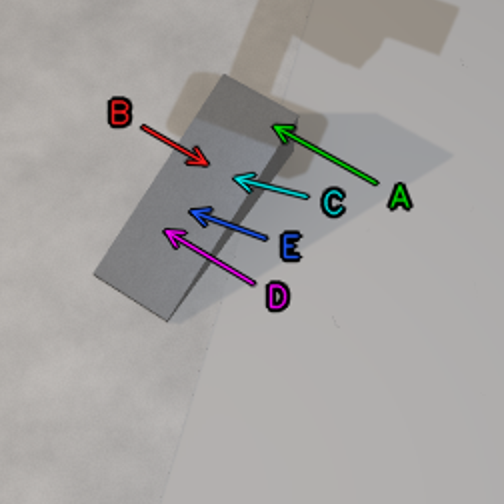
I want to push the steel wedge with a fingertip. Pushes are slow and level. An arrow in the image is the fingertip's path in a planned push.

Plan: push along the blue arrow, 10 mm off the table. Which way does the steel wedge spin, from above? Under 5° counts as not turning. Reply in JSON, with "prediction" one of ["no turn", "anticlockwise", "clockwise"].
{"prediction": "clockwise"}
